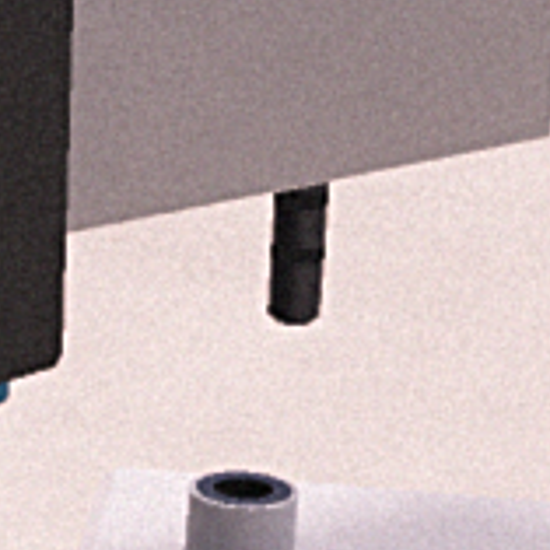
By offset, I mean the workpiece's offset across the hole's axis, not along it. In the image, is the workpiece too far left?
No
